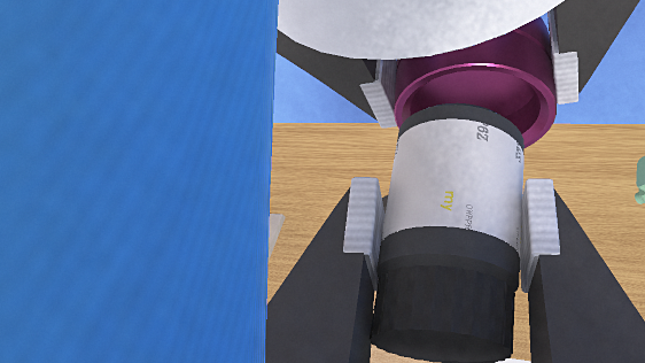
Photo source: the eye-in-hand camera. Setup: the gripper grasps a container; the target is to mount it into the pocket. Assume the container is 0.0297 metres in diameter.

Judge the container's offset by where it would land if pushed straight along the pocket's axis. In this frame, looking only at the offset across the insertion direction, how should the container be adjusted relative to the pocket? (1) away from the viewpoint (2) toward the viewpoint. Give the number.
1

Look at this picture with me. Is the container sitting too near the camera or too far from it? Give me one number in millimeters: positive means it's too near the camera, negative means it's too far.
+7.8 mm

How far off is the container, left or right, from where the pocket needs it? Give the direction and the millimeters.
3.4 mm left

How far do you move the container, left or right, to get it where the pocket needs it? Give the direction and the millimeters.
3.4 mm right

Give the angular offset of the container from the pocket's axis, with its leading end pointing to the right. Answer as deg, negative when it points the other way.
5

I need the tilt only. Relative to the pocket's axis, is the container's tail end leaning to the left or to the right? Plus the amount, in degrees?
5° left
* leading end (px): (461, 136)
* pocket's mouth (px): (474, 118)
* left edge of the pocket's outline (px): (410, 120)
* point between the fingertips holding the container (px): (451, 200)
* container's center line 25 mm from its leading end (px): (451, 232)
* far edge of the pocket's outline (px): (474, 153)
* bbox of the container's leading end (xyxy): [407, 103, 515, 164]
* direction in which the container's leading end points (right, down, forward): [0.10, -0.89, 0.45]
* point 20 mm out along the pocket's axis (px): (476, 187)
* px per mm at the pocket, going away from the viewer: 2.3
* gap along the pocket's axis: 10.6 mm
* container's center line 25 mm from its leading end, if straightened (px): (462, 233)
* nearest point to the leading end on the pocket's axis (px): (475, 153)
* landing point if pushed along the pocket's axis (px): (461, 100)
